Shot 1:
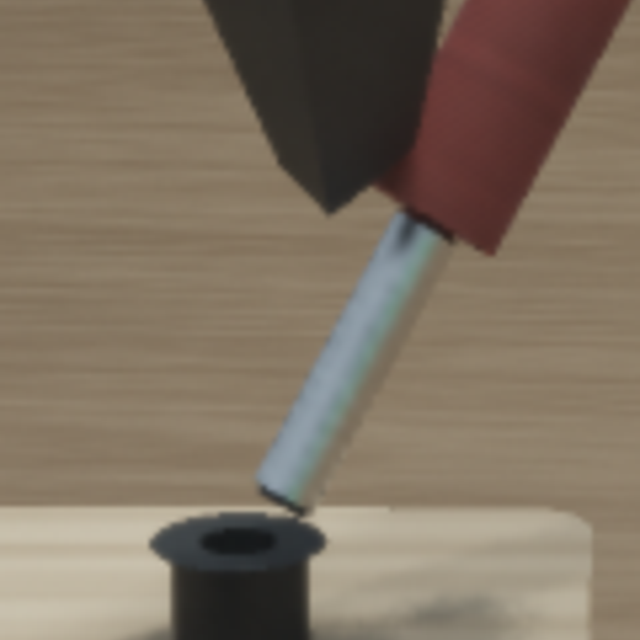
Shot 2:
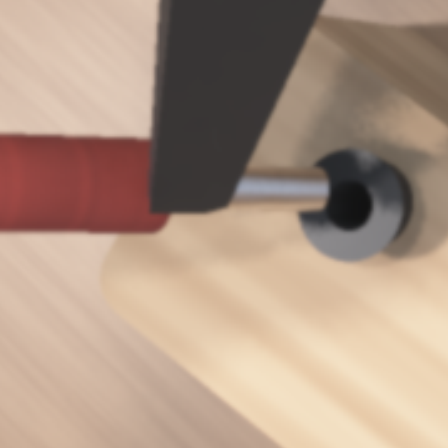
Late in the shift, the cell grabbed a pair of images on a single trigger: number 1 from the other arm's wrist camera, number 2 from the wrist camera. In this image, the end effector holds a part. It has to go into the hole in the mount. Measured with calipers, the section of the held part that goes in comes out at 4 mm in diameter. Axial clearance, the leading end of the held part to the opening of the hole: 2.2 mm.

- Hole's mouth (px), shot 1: (238, 542)
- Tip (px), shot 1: (279, 505)
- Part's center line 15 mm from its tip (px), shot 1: (405, 268)
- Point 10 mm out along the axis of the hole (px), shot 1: (232, 370)
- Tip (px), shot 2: (321, 189)
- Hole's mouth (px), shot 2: (349, 205)
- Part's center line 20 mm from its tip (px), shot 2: (132, 185)
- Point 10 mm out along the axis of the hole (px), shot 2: (310, 209)
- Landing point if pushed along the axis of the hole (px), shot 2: (330, 188)
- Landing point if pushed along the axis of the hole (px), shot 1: (280, 543)

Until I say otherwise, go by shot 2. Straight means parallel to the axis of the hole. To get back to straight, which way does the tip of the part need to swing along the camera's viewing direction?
Away from the camera

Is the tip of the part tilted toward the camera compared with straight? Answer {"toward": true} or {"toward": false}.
{"toward": true}

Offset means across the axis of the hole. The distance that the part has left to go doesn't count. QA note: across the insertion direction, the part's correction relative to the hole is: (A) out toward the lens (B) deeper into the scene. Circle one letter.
A

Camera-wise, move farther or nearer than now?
Nearer

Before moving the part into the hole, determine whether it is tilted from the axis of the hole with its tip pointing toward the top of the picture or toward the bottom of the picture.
Down
